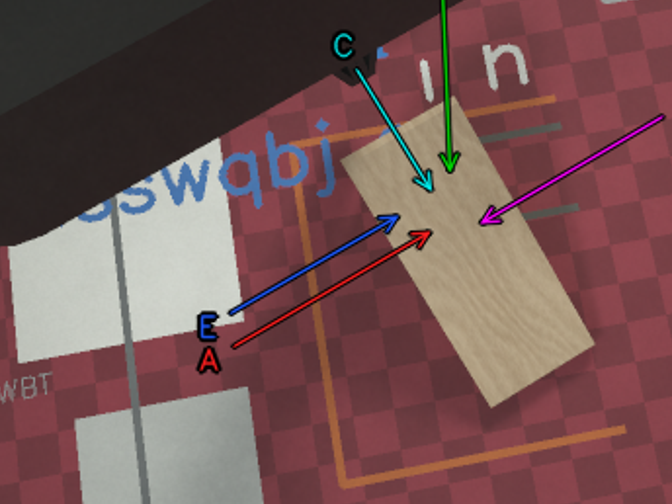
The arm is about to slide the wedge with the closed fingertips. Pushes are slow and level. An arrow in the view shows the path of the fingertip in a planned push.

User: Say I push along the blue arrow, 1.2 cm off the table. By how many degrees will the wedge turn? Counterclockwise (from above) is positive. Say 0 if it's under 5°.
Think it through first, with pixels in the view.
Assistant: The push goes from [230, 313] to [396, 217].
In the view, it goes mostly right.
The center of mass is at [456, 231]. Projected to the push's height, it's at [455, 227].
The push's line passes above the center of mass.
Pushing right, above the center of mass, turns it clockwise.
Answer: -12
